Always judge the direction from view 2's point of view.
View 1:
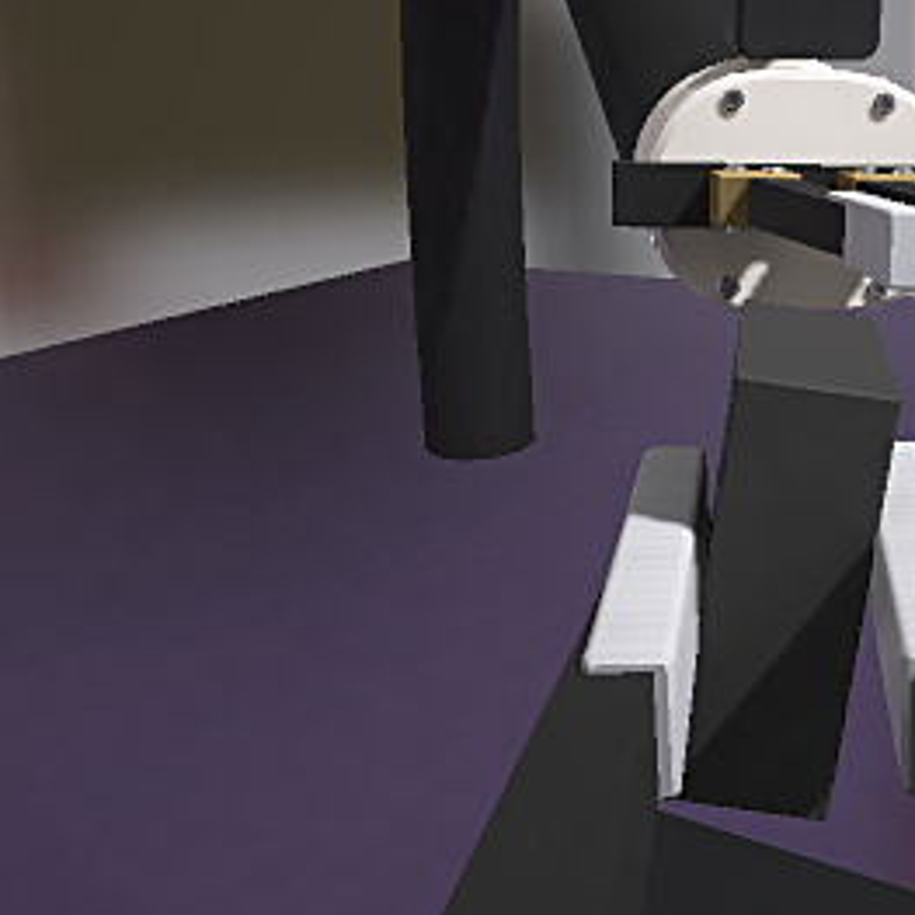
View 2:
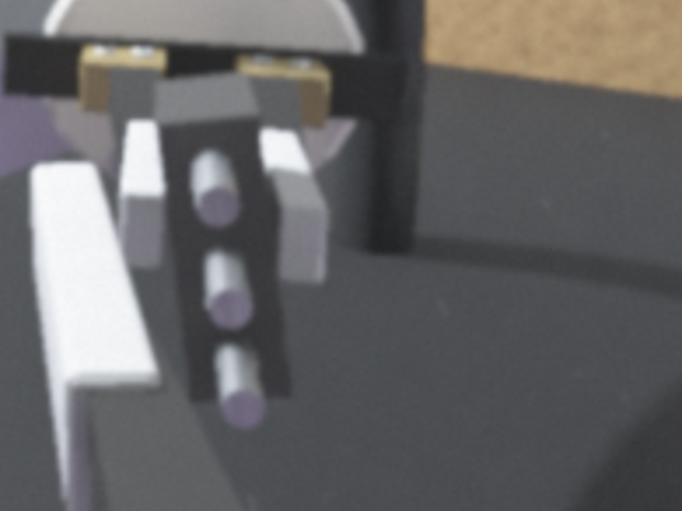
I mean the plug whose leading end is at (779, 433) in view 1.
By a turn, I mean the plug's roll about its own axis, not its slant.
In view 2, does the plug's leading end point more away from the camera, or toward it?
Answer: toward
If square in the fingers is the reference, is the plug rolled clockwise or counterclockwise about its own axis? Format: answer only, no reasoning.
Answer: counterclockwise
